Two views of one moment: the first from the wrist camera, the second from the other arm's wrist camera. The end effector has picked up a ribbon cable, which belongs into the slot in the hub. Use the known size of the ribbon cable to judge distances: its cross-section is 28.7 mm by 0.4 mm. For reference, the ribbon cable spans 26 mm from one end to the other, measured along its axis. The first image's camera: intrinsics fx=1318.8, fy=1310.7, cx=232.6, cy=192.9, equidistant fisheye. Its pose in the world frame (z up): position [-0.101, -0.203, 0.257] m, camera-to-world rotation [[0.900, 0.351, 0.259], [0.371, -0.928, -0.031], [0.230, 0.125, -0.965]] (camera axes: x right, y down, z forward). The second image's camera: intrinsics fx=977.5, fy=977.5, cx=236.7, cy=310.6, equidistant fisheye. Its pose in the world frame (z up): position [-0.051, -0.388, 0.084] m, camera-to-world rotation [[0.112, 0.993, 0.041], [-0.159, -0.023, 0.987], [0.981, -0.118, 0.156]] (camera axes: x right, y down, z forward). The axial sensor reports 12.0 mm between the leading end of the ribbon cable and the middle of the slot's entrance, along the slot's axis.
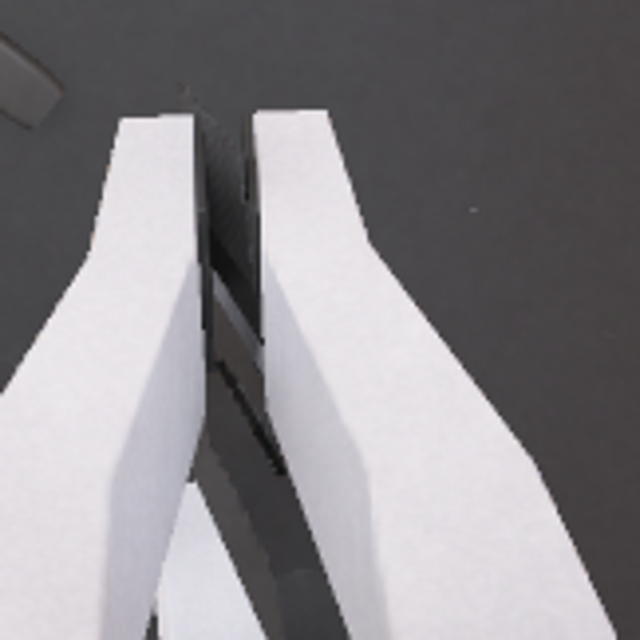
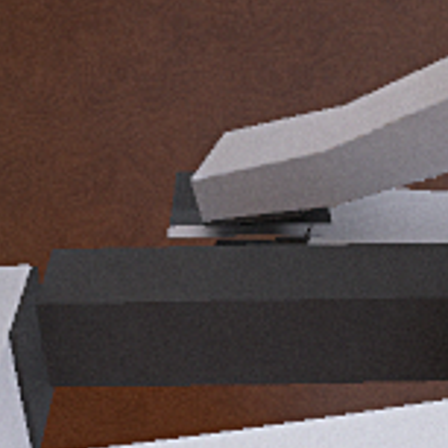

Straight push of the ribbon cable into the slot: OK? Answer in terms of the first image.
Yes. It's lined up and straight, so slide it straight in.
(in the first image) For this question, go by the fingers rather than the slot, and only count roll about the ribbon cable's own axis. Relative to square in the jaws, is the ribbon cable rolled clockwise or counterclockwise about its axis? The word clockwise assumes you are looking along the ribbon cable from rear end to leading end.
Counterclockwise
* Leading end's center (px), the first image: [234, 323]
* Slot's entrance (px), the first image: [249, 412]
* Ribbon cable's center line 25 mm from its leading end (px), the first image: [205, 117]
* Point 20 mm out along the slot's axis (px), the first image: [227, 260]
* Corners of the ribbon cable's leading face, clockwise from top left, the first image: [205, 279], [208, 278], [268, 374], [264, 375]
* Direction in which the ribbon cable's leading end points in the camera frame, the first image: [0.12, 0.93, 0.36]
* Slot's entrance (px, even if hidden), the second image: [251, 275]
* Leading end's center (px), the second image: [250, 237]
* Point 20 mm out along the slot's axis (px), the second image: [251, 216]
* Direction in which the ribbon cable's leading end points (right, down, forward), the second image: [0.00, 0.57, -0.82]
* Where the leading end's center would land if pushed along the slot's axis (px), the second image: [251, 274]
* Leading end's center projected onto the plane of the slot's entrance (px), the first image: [246, 412]
